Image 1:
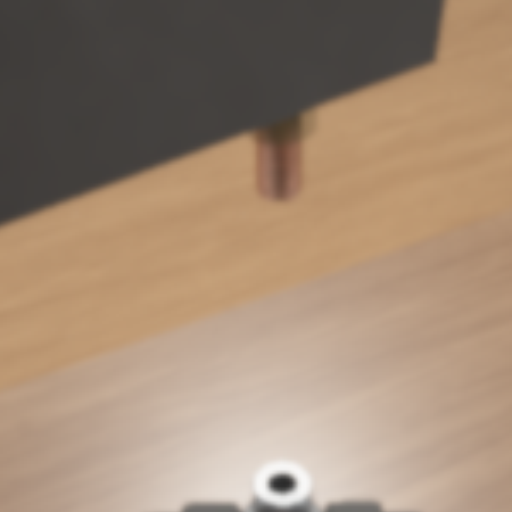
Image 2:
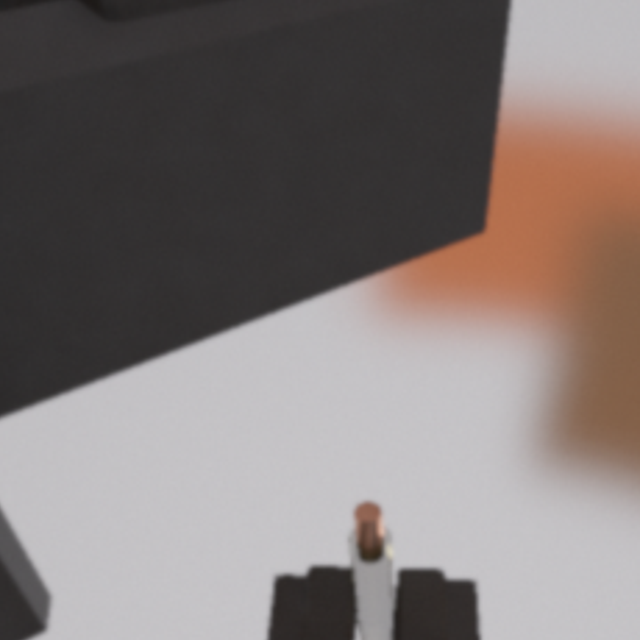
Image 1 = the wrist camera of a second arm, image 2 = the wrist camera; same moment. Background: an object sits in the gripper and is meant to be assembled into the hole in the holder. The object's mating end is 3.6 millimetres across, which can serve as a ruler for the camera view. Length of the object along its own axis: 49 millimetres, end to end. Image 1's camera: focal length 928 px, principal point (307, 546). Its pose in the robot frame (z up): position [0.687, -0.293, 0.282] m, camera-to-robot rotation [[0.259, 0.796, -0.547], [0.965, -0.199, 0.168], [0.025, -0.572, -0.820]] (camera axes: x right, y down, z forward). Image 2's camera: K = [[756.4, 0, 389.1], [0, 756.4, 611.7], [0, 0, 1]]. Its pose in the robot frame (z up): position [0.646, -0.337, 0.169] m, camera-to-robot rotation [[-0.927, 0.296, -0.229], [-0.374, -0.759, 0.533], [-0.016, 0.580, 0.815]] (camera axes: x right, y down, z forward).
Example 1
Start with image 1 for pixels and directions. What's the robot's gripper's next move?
It's lined up and straight, so push it straight in.
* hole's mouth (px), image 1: (282, 483)
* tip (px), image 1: (279, 189)
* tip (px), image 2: (367, 511)
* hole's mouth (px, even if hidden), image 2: (347, 234)
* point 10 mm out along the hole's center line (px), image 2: (354, 335)
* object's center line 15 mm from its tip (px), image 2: (373, 583)
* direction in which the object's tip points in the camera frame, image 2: [-0.03, -0.56, -0.82]
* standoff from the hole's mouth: 35.1 mm
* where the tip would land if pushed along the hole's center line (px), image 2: (347, 234)
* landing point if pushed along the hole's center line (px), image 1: (282, 483)
